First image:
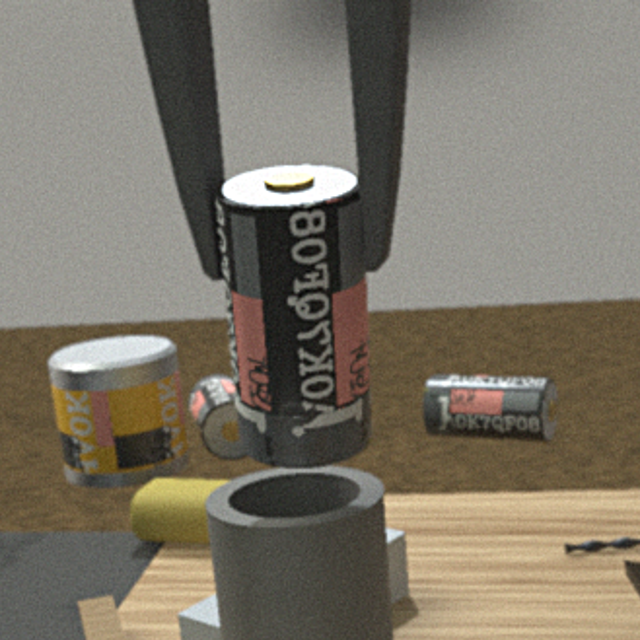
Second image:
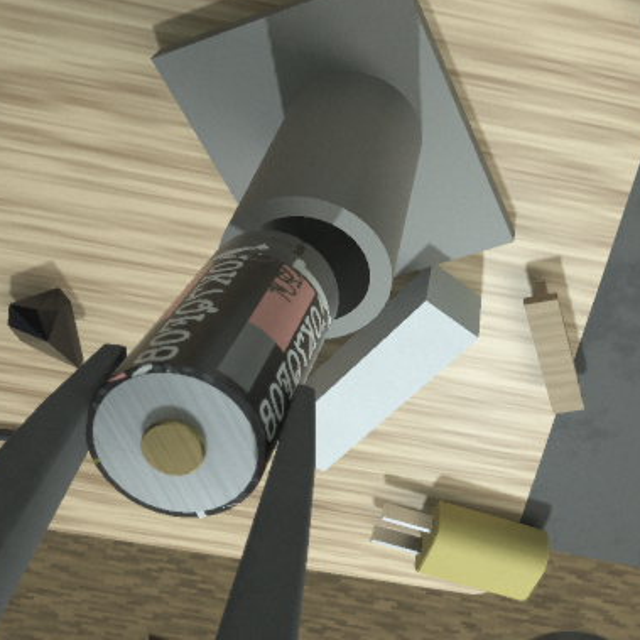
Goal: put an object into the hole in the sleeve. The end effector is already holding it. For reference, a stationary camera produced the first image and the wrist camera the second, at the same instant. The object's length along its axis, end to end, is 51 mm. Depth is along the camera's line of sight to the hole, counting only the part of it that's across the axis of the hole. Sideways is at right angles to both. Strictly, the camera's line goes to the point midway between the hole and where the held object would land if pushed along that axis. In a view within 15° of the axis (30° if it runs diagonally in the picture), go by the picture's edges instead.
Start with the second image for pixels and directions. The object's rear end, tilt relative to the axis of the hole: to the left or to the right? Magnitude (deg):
Left, 5 deg
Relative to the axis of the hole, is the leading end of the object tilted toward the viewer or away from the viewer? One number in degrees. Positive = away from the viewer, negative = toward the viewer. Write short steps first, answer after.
If it were straight, the object would be seen about 39° from end-on
It's seen about 30° from end-on
Its rear end leans 39 - 30 = 9° toward the viewer, so its leading end points away from the viewer
Final answer: +9
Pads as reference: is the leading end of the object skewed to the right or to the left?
Right
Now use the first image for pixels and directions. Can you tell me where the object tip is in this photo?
[305, 438]
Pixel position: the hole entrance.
[294, 494]
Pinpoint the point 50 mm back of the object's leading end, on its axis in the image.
[289, 184]
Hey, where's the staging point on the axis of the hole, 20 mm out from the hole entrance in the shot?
[285, 398]
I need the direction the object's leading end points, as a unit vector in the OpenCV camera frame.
[0.07, 0.87, 0.48]
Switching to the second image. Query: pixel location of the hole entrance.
[305, 271]
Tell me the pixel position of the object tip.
[272, 291]
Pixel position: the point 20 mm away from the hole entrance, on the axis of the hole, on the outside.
[283, 332]
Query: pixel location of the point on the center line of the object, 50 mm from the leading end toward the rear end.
[175, 444]
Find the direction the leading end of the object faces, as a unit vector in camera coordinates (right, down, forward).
[0.04, -0.36, 0.93]
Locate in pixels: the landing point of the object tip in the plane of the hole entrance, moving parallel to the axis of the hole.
[287, 254]
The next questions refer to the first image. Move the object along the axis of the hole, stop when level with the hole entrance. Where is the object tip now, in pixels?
[311, 499]
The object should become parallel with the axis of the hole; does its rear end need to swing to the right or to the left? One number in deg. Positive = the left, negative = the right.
+1
